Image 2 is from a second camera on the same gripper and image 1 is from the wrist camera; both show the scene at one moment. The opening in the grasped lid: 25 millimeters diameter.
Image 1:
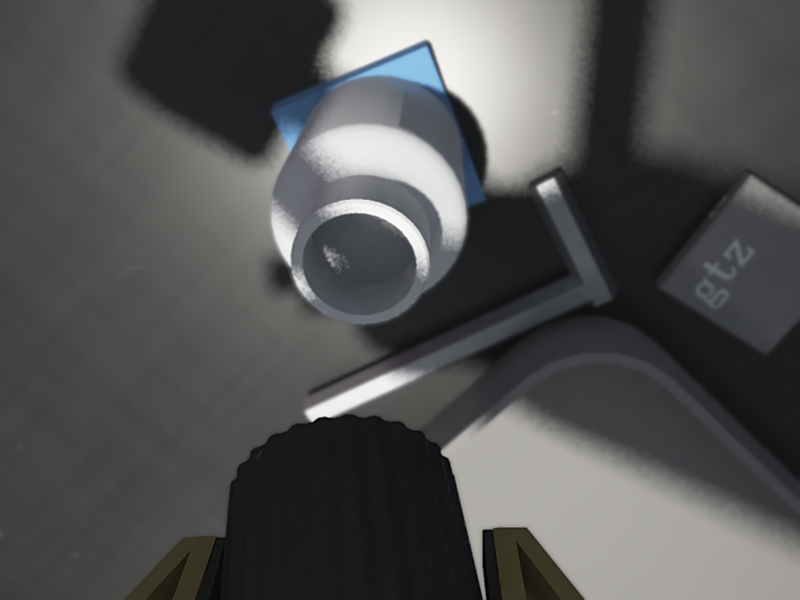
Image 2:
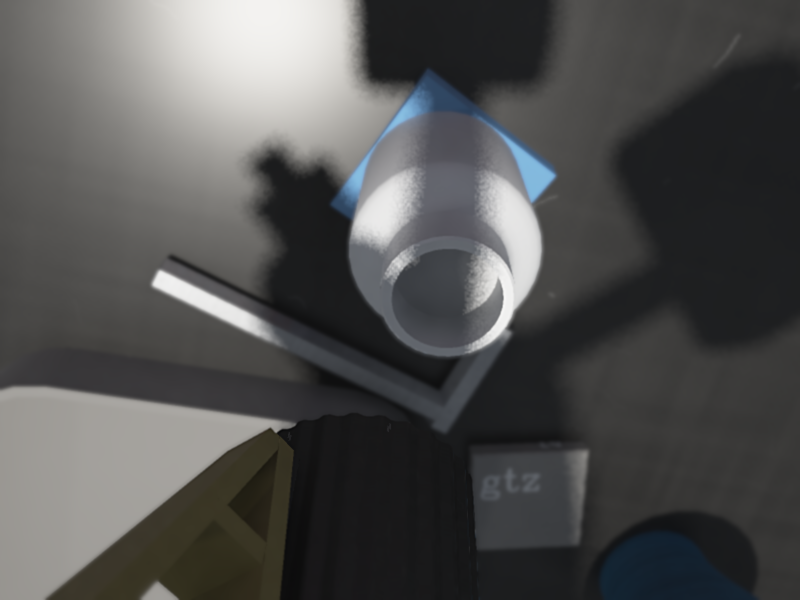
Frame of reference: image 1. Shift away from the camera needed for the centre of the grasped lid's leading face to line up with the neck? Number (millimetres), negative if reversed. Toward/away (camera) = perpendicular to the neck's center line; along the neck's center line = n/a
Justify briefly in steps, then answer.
Image 1: leading end at (343, 497), neck at (359, 265)
Image 2: leading end at (359, 491), neck at (447, 300)
Let g be the gap along the axis, d the offset away from image 1's camera, and s the offset to the right in image 1
s ≈ 3.5 mm
In image 1 it looks 30.9 mm out along the axis: 0.46 g + 0.89 d - 0.03 s = 30.9
In image 2 it looks -13.1 mm across the axis (right is positive): -0.96 d + 0.28 s = -13.1
Solving: g = 39.0 mm, d = 14.7 mm
Answer: -14.7
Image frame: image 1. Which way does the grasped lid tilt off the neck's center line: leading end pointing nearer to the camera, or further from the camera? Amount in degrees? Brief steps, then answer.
Leading end at (343, 497)
10 mm back along its center line: (348, 560)
If it were straight, that would be at (335, 555)
The difference has a component of 3.6 px further from the camera
At about 5.69 px/mm, that's 3.6 / 5.69 = 0.6 mm
Its back end leans asin(0.6 / 10) = 3° that way, so its leading end points nearer to the camera
Answer: 3° nearer
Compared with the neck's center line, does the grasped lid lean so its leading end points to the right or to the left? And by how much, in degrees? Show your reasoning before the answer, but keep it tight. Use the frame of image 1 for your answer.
Leading end at (343, 497)
10 mm back along its center line: (348, 560)
If it were straight, that would be at (335, 555)
The difference has a component of 14.0 px to the right
At about 8.11 px/mm, that's 14.0 / 8.11 = 1.7 mm
Its back end leans asin(1.7 / 10) = 10° that way, so its leading end points to the left
Answer: 10° left
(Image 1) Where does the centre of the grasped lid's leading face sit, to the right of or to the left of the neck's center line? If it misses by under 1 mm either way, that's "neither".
right
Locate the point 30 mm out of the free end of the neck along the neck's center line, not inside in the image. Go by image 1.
(339, 366)
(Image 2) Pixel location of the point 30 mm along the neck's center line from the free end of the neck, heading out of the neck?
(453, 401)
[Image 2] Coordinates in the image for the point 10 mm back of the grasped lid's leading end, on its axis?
(353, 557)
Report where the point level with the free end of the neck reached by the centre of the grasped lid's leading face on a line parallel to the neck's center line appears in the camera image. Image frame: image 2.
(376, 341)
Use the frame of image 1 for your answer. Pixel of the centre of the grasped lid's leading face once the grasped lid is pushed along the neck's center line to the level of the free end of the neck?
(367, 341)
